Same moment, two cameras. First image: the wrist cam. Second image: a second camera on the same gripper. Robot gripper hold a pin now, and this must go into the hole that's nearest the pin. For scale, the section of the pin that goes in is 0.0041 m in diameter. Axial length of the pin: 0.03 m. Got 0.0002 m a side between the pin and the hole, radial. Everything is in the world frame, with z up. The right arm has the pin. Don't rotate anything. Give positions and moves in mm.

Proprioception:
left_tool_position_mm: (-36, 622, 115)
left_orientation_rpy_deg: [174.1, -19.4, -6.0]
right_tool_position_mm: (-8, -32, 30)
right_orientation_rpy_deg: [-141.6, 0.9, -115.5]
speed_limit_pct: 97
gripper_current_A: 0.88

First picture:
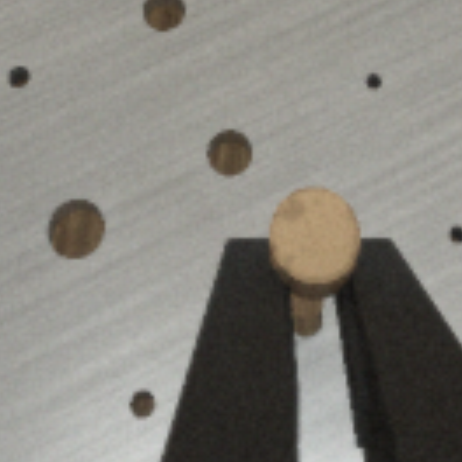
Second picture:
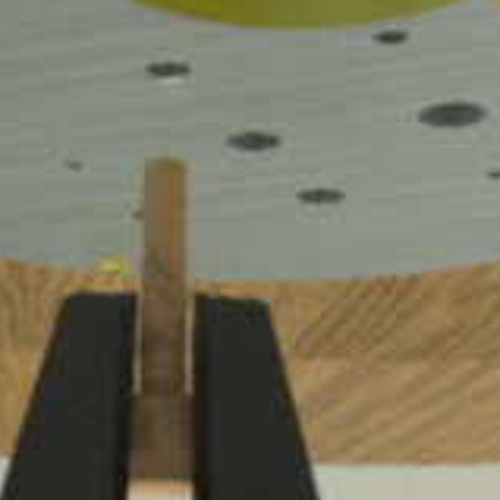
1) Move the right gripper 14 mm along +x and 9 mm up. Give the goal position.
(6, -32, 39)
